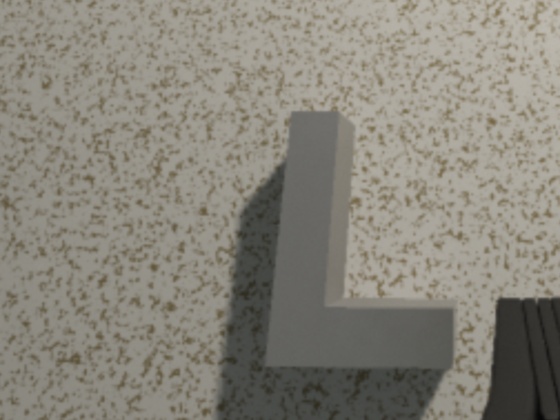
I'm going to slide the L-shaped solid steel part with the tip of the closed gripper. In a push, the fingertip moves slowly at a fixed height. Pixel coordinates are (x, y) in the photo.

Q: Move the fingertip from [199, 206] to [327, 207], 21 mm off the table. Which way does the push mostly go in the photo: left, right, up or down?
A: right

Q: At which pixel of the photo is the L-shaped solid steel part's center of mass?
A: [341, 263]

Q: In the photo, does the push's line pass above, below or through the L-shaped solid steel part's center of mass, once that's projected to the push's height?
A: Above it

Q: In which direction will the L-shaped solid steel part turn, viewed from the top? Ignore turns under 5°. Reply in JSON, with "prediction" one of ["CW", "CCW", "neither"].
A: {"prediction": "CW"}
